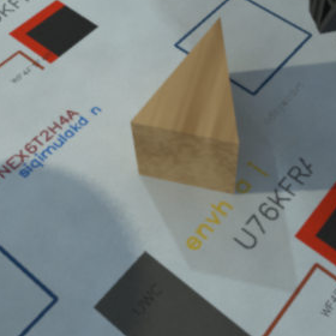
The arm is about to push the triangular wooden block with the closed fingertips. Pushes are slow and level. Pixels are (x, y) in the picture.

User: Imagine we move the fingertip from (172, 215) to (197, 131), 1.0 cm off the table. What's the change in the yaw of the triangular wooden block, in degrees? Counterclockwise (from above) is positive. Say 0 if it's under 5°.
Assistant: 0
